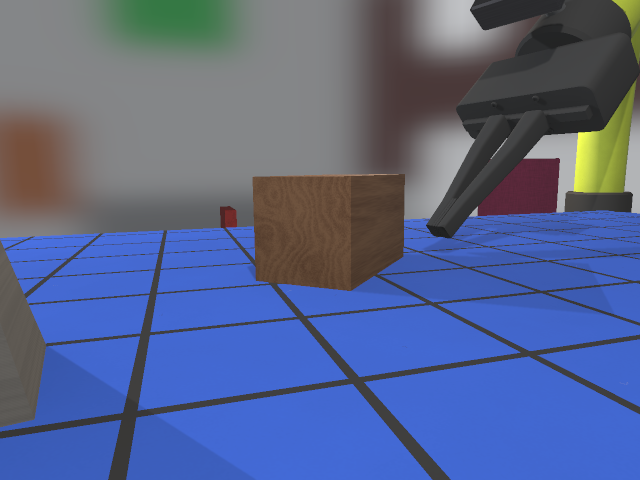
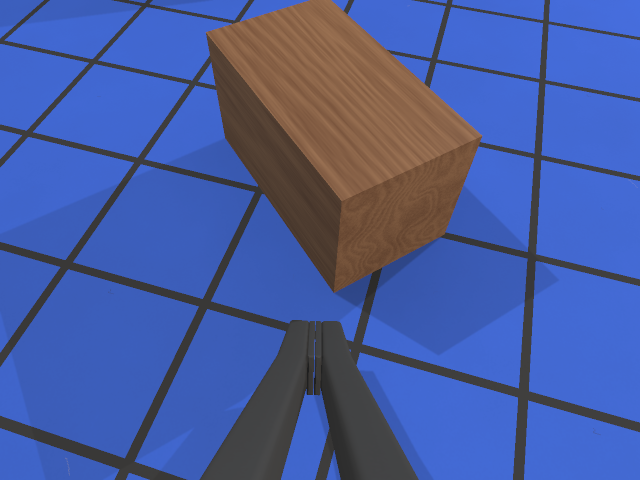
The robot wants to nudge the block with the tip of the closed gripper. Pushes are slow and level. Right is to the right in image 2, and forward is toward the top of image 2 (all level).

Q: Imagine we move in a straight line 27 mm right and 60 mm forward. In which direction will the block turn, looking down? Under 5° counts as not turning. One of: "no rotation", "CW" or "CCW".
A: CCW

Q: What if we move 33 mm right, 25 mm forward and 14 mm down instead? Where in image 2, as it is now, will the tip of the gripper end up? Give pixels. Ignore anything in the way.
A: (402, 292)

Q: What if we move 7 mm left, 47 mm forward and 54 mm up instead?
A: (294, 108)

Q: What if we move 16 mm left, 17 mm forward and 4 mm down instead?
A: (269, 297)

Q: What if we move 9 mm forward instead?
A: (315, 313)
